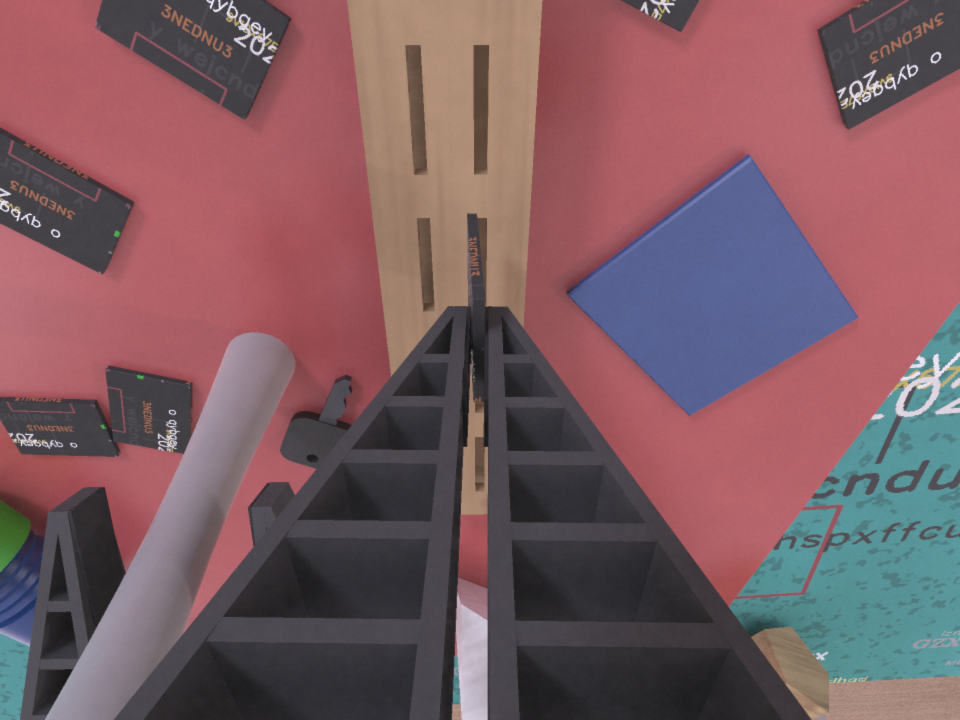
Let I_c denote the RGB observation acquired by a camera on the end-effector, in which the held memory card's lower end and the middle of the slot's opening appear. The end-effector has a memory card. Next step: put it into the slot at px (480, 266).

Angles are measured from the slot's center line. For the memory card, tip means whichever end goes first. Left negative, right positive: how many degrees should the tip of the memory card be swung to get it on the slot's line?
2°
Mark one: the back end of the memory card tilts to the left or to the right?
right
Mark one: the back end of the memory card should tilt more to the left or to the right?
left
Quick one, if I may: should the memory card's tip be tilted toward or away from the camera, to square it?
Away
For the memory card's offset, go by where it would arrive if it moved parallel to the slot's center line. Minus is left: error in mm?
-2 mm
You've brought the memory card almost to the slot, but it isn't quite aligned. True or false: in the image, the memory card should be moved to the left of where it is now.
False
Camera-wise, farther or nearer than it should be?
Nearer
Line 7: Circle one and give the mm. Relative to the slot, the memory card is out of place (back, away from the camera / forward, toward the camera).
Forward, toward the camera, 5 mm
